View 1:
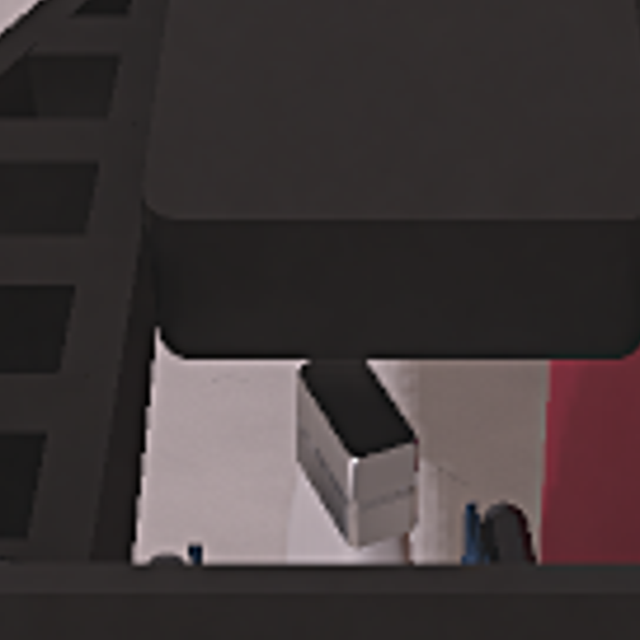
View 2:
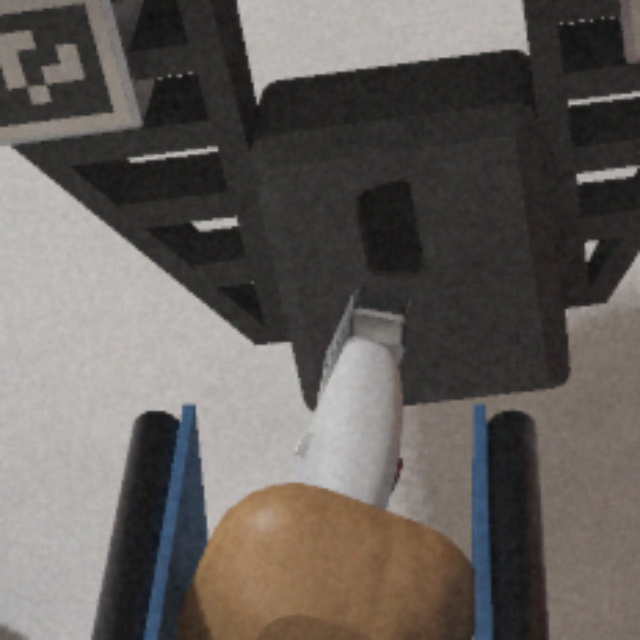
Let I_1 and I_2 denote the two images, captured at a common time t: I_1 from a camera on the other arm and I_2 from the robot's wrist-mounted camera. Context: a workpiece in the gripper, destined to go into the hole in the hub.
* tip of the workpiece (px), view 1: [353, 399]
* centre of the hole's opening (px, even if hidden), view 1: [377, 225]
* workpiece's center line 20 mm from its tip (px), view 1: [350, 559]
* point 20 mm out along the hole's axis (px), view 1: [378, 398]
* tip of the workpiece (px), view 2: [365, 330]
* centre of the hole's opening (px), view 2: [391, 231]
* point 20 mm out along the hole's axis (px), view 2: [385, 331]
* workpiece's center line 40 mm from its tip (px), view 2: [330, 570]
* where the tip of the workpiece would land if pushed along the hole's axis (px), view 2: [373, 231]
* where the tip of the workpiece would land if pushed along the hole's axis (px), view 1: [349, 227]

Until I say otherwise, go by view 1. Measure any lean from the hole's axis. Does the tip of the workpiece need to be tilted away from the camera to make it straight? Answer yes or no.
no

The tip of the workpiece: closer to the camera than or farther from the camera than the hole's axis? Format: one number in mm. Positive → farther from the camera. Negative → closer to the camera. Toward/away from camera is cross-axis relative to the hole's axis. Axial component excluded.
-0.2

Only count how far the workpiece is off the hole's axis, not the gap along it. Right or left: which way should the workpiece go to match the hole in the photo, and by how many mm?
Right, 1.9 mm

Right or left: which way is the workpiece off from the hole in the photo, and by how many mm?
Left, 1.9 mm

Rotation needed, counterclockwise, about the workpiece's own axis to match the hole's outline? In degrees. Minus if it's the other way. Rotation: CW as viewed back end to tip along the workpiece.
+31

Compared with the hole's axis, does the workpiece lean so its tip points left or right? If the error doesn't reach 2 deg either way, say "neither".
neither

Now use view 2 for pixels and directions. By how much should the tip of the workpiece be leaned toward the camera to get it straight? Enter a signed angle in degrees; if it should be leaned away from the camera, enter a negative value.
3°
